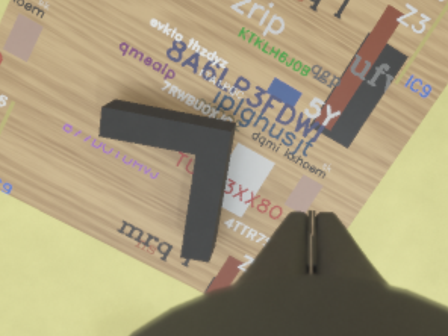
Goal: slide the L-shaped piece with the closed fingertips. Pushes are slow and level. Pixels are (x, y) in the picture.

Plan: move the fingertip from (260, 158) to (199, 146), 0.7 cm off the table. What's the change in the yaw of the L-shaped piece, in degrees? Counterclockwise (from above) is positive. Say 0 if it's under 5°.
23
